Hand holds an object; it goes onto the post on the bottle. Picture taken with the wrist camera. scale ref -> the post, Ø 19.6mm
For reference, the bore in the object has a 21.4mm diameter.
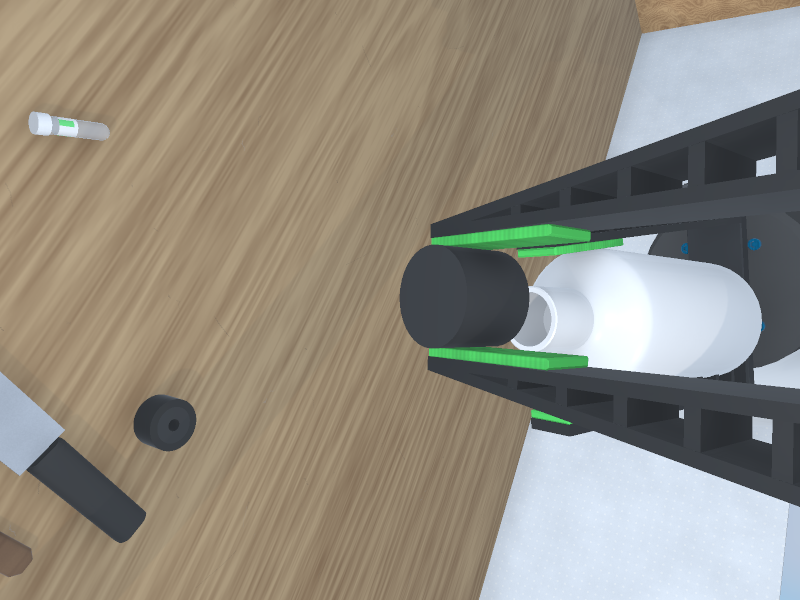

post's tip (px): (528, 319)
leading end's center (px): (493, 298)
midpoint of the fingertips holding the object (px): (450, 297)
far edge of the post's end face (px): (503, 318)
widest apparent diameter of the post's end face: 66 px
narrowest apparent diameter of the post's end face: 53 px
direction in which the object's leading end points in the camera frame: [0.80, 0.02, 0.61]
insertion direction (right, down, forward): [0.77, 0.02, 0.64]
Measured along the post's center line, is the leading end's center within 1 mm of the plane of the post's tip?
no
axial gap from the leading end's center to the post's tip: 24.1 mm
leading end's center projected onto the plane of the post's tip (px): (550, 300)
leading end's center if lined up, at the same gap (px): (471, 318)
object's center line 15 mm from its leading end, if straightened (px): (451, 297)
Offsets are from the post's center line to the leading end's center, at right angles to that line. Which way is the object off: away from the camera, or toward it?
toward
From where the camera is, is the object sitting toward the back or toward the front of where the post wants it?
front
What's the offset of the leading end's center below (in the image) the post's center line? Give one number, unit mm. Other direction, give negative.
-5.4
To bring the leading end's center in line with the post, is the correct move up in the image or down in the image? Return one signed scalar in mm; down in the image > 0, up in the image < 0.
5.4
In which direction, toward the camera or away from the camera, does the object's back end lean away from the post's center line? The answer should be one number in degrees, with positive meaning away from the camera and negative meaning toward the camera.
2
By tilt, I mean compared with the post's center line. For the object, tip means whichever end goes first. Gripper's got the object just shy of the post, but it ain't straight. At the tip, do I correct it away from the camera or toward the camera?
Away
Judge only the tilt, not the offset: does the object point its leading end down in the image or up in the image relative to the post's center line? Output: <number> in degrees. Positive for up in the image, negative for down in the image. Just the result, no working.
0
